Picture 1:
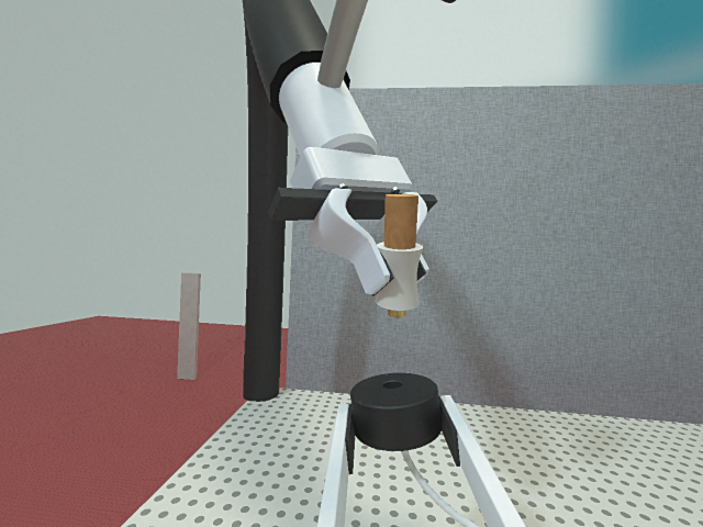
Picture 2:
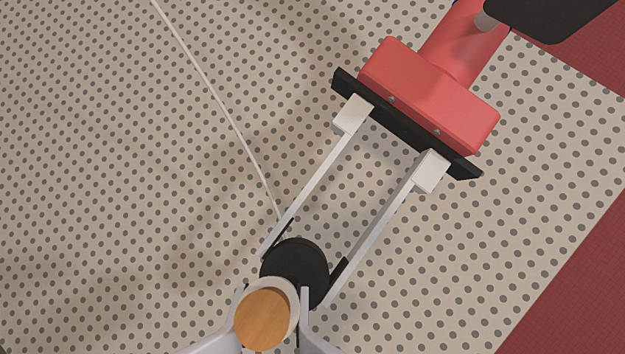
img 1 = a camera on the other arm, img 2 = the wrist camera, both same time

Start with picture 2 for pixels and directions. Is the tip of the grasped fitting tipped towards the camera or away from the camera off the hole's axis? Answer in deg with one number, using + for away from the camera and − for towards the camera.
17.3
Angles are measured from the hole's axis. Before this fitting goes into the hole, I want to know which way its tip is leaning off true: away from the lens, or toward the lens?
Away from the lens
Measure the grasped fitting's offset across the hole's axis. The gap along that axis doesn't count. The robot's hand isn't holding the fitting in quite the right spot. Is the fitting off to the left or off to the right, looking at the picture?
It's off to the left.
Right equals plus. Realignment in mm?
5.1 mm
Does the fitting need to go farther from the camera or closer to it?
Farther from the camera, by 2.8 mm.
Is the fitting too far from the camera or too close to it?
Too close to the camera, by 2.8 mm.
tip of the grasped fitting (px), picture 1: (396,314)
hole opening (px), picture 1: (392,384)
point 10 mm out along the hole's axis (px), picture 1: (390,364)
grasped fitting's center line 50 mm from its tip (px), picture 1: (401,212)
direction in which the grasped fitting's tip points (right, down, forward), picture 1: [0.00, 0.96, 0.28]
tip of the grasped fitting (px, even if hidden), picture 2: (275,300)
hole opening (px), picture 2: (290,284)
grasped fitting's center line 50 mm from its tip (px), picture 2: (264,315)
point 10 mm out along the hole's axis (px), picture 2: (288,290)
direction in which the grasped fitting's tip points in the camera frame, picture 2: [-0.07, 0.34, 0.94]
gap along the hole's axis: 34.5 mm
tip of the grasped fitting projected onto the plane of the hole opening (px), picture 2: (283,277)
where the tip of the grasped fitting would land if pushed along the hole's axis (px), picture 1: (404,383)
